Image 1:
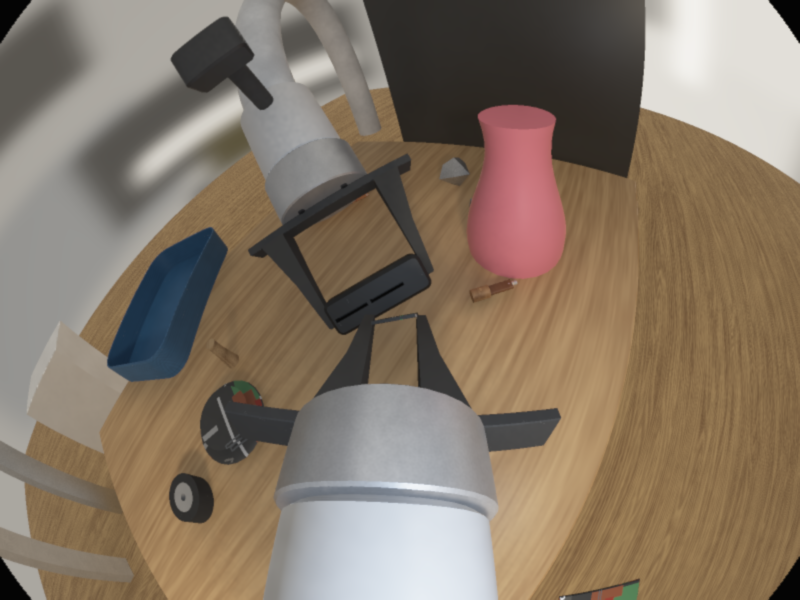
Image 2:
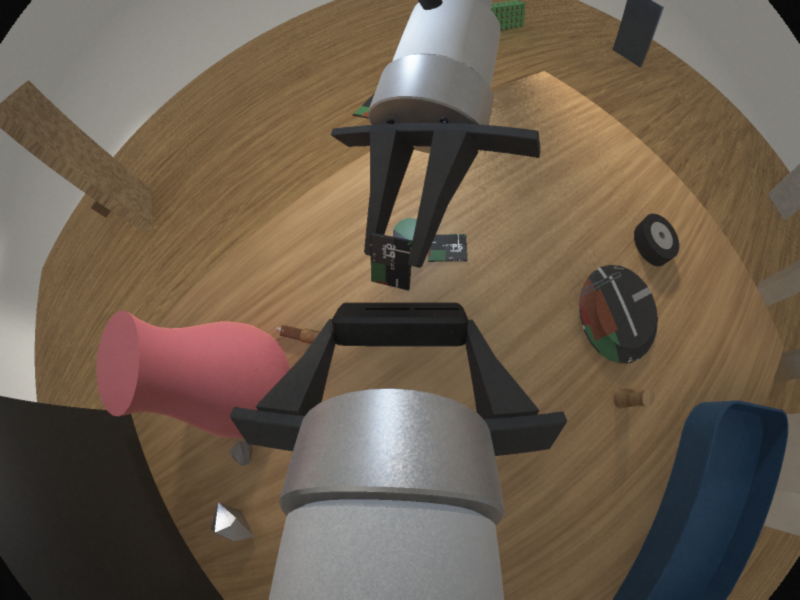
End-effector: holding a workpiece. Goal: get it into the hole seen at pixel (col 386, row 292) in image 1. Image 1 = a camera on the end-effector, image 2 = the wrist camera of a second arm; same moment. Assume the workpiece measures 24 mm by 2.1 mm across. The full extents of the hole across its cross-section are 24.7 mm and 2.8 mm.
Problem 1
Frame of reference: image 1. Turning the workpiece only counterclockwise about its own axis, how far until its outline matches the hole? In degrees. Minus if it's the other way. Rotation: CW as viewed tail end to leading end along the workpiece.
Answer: 19

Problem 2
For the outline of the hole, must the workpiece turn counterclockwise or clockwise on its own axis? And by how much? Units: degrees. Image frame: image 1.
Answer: 19° counterclockwise

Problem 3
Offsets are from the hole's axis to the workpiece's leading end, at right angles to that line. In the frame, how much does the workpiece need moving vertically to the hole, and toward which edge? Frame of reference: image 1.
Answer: 14.9 mm, toward the top edge

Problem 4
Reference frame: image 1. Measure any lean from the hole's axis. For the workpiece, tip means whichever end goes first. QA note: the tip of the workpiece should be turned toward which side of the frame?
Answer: Left

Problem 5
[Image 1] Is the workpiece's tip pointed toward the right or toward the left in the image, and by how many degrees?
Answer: Toward the right, 11°

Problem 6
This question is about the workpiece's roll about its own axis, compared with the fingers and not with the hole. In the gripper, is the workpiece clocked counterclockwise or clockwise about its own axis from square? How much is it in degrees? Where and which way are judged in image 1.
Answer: 11° counterclockwise

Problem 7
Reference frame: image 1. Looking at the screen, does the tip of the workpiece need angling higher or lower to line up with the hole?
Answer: Higher

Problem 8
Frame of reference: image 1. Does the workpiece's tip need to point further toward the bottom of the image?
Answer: No

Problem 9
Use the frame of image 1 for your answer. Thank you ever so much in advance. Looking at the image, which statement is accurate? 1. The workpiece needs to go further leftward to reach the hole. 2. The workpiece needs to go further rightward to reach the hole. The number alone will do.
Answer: 1

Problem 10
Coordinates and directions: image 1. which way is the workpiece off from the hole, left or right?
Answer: right
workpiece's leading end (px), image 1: (399, 317)
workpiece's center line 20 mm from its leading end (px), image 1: (395, 318)
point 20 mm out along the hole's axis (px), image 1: (388, 298)
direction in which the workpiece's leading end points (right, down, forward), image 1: [0.12, 0.02, 0.99]
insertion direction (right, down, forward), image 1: [-0.08, -0.21, 0.98]
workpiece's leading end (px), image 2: (390, 285)
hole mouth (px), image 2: (387, 308)
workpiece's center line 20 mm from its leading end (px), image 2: (390, 256)
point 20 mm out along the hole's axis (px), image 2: (386, 273)
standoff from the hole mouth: 8.0 mm
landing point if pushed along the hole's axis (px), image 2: (390, 297)
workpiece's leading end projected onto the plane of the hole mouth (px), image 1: (398, 314)
